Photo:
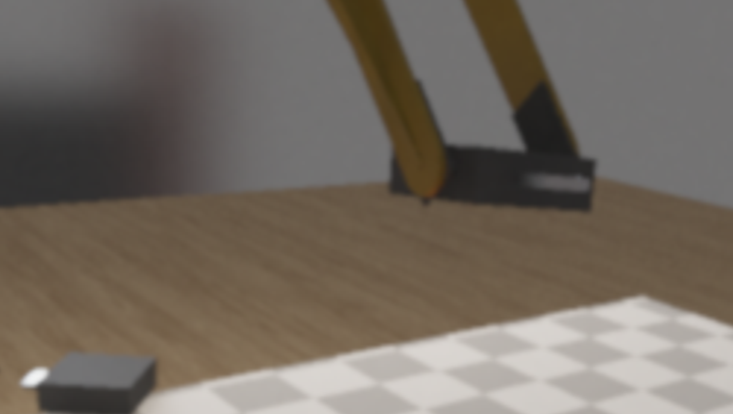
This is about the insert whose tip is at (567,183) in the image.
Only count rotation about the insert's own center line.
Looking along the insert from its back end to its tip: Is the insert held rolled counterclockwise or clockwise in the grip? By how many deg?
Counterclockwise, 7 degrees
